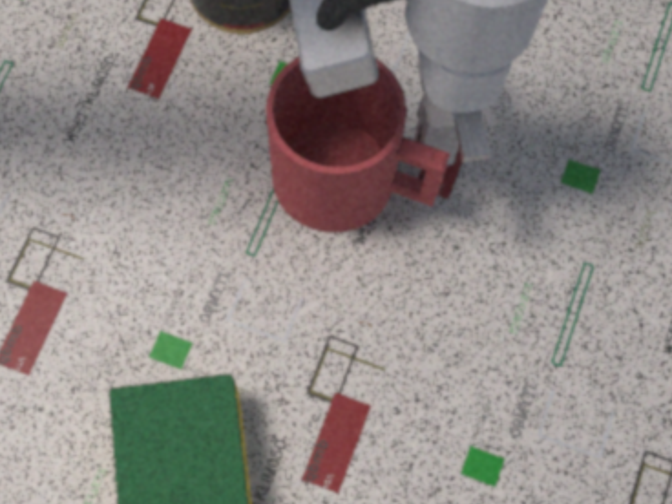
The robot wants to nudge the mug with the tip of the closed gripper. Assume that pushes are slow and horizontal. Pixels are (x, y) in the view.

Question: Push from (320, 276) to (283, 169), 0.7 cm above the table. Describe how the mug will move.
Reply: It slides, and turns clockwise by about 55° (seen from above).
